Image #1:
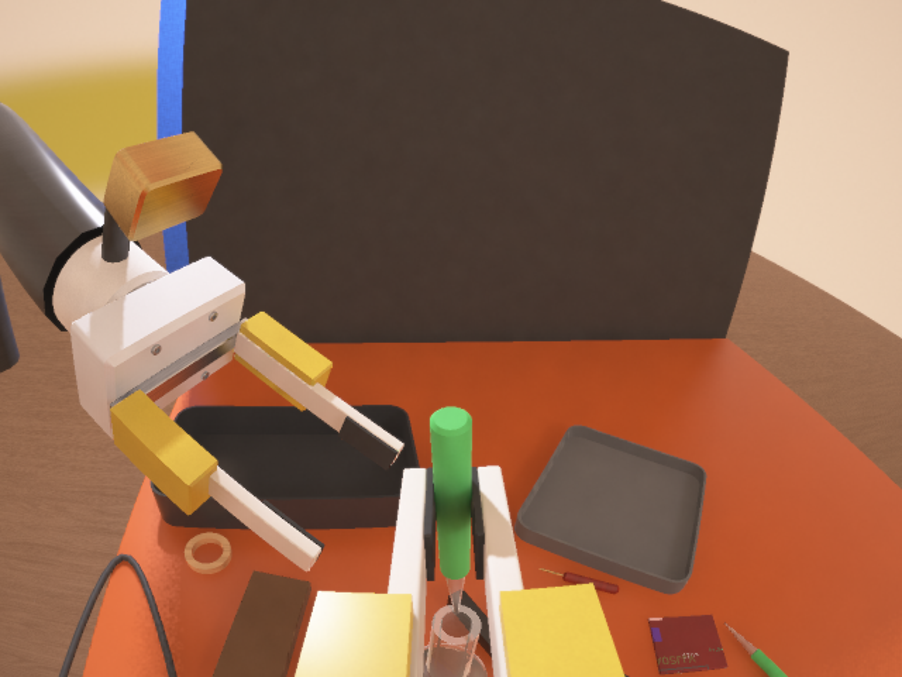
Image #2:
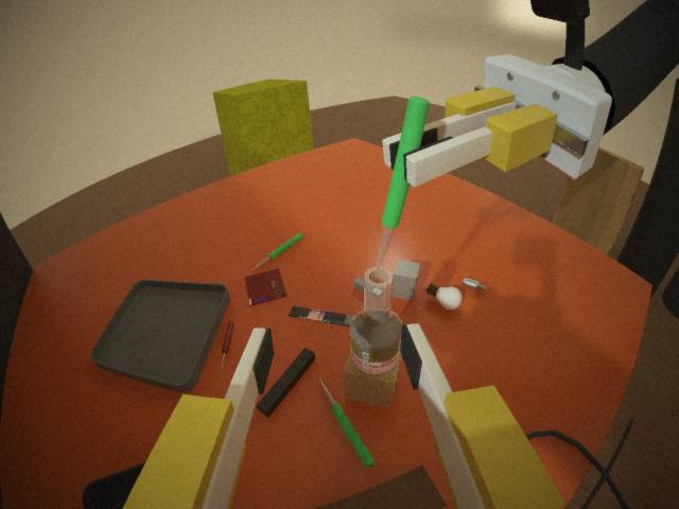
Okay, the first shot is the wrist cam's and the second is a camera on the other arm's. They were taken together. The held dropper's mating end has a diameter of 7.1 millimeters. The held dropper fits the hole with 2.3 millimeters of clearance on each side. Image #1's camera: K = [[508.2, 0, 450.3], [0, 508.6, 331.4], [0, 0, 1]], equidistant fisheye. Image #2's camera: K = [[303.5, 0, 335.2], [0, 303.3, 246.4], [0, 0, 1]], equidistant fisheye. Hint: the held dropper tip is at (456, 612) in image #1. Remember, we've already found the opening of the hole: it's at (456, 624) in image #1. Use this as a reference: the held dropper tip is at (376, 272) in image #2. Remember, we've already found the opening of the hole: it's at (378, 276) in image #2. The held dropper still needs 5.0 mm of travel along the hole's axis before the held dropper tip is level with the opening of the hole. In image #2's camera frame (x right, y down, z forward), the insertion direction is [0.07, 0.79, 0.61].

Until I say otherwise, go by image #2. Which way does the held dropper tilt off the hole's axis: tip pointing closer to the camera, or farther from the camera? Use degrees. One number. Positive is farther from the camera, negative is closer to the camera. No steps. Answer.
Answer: +1
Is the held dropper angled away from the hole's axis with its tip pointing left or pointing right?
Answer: left
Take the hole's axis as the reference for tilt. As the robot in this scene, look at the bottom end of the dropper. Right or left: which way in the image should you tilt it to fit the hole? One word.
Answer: right
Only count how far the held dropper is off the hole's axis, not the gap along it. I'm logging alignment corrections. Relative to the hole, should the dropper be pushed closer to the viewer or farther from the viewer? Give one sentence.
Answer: It should be pushed farther from the viewer.
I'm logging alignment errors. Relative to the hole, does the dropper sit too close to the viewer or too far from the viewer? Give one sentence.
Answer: It sits too close to the viewer.
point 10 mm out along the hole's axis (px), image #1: (459, 610)
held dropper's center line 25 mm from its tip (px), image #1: (455, 582)
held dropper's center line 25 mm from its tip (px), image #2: (385, 238)
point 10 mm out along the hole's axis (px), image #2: (379, 263)
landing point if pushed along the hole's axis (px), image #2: (376, 278)
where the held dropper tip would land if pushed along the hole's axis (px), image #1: (455, 619)
